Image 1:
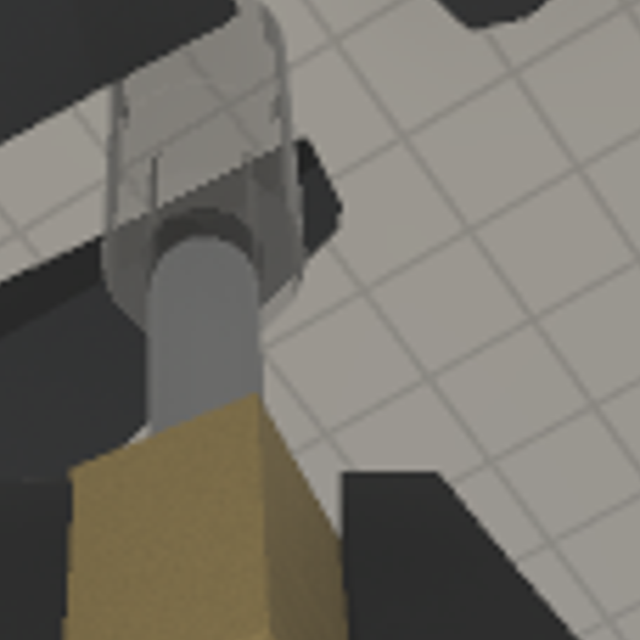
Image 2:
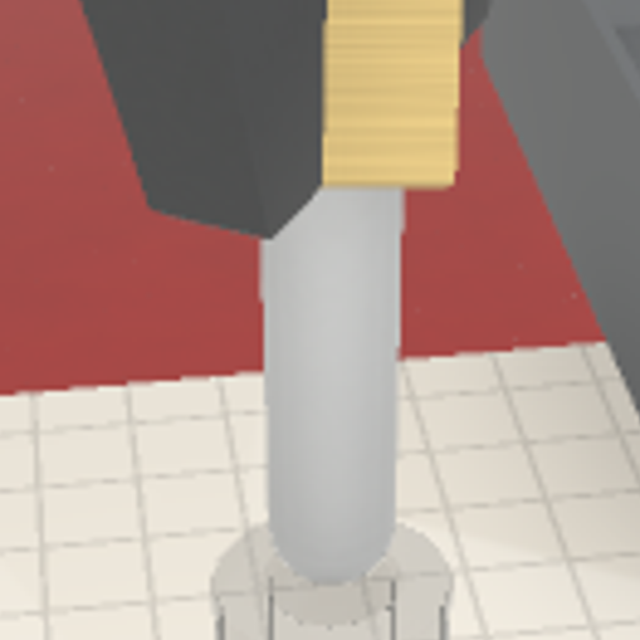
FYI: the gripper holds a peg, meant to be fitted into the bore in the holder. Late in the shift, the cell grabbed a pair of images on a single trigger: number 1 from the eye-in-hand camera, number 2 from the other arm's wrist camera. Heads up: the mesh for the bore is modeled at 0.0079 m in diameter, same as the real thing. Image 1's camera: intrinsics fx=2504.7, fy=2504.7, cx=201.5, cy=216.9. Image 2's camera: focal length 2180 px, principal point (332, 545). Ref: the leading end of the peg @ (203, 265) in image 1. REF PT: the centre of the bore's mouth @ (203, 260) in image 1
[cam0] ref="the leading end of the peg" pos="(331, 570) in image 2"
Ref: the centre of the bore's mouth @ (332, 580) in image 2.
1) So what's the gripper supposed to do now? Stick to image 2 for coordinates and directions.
It's lined up and straight, so slide it straight in.
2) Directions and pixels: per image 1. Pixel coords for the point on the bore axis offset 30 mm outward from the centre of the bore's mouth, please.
(208, 503)
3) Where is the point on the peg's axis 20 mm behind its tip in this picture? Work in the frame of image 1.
(206, 419)
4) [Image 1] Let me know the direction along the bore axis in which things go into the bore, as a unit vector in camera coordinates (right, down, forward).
[-0.01, -0.48, 0.88]
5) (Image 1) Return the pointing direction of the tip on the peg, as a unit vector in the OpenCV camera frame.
[-0.01, -0.48, 0.88]
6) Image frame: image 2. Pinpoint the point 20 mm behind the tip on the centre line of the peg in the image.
(331, 286)
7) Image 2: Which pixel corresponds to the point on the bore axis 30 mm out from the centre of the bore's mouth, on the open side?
(332, 135)
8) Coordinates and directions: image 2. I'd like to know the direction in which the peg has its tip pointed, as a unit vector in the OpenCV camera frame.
[0.00, 0.79, 0.61]
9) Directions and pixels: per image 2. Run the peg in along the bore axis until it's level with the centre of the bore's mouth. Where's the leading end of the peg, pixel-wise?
(331, 579)
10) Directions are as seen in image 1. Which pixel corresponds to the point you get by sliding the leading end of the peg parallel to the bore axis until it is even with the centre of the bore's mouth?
(203, 260)
